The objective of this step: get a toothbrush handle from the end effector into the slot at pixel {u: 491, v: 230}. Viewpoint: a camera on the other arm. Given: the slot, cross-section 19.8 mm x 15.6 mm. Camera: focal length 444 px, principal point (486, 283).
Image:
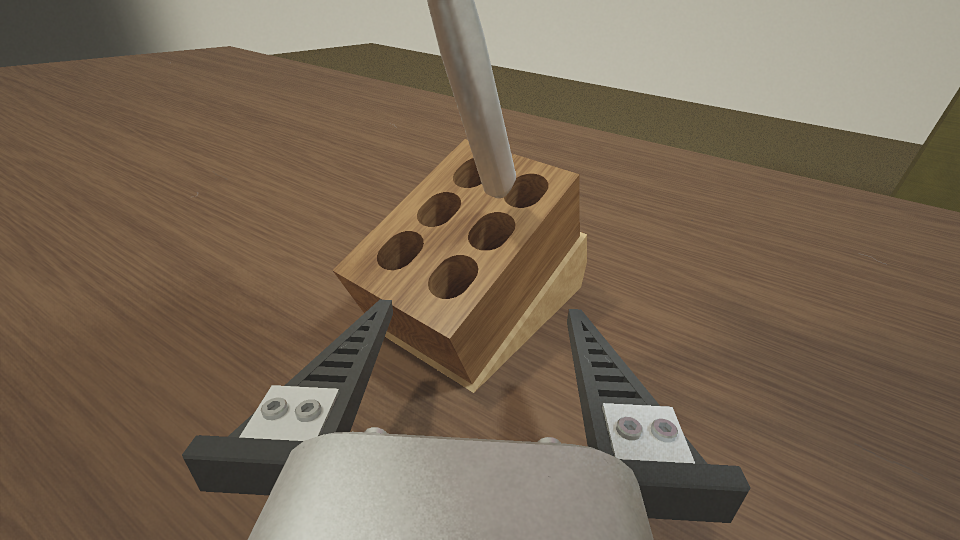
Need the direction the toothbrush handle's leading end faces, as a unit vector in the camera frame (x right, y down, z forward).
[0.22, 0.54, 0.81]
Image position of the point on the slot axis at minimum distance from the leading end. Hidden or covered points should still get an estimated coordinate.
(486, 208)
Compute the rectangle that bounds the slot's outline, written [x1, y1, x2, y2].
[468, 212, 515, 250]
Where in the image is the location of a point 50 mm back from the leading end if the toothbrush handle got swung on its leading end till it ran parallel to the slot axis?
(476, 54)
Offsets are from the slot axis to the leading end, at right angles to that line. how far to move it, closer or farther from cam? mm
closer, 7.6 mm
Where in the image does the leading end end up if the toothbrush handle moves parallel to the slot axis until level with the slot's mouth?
(506, 212)
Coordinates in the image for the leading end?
(502, 190)
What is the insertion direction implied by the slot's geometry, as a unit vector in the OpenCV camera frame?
[0.17, 0.58, 0.80]
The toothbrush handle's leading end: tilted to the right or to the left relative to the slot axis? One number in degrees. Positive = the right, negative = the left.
+3
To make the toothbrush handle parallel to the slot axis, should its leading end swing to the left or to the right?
left
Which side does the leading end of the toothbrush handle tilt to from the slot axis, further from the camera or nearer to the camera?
further
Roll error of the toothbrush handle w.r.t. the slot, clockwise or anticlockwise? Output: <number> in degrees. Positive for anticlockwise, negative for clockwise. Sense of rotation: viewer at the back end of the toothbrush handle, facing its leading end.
-1
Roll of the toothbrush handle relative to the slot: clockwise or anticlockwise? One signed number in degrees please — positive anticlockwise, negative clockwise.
-1
